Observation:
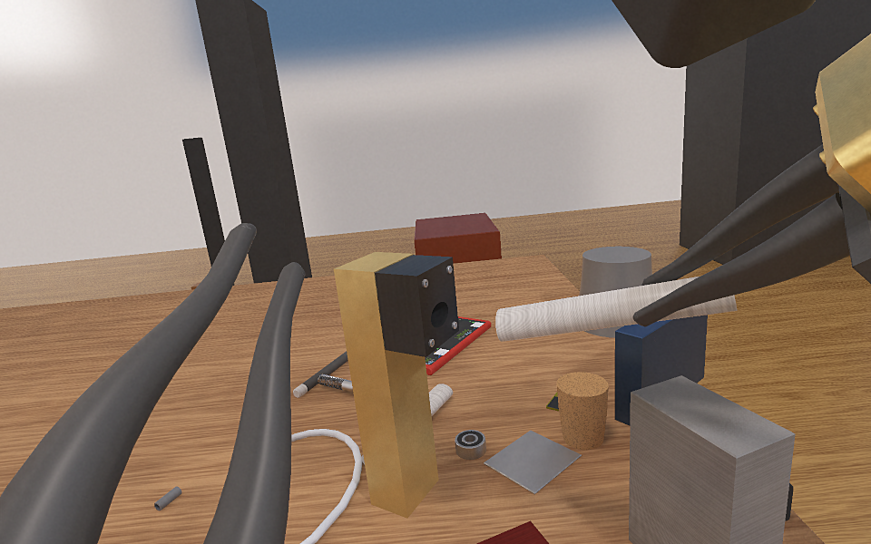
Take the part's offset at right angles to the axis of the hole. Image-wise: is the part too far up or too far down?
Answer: Too far down
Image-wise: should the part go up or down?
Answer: Up
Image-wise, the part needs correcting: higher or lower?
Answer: Higher
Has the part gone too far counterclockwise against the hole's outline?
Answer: Yes
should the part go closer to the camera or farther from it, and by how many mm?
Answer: closer to the camera, 6 mm
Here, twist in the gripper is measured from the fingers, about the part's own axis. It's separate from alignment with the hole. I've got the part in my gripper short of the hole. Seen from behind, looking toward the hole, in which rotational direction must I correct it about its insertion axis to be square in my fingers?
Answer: Clockwise
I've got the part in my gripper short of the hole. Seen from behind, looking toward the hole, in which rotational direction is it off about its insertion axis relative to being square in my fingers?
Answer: Counter-clockwise
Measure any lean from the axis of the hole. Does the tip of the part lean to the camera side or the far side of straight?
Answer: It leans to the camera side, by 2°.
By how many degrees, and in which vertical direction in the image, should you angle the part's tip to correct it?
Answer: 15° up
